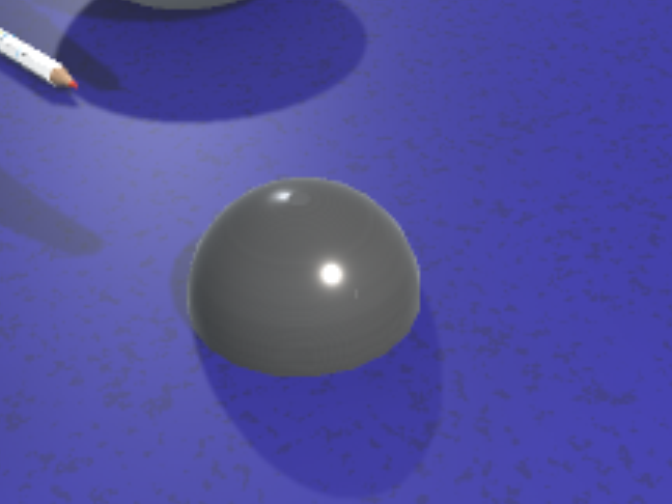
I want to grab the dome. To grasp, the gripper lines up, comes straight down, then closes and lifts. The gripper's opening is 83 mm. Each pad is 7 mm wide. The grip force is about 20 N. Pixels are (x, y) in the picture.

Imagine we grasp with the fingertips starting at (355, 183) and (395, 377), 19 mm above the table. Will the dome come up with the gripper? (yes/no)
no
